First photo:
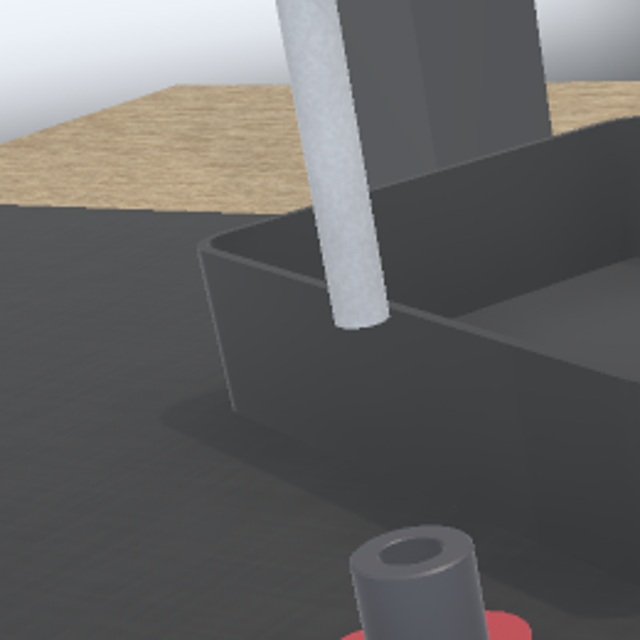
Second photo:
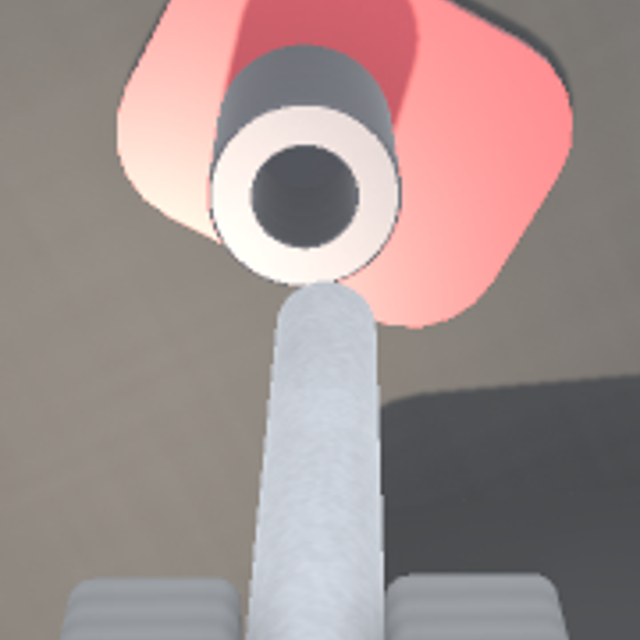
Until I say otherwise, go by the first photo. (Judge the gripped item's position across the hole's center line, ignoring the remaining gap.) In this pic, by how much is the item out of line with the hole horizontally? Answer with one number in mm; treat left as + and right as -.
+1 mm

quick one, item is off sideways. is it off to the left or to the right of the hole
to the left

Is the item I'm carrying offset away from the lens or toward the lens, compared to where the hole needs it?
It's offset away from the lens.
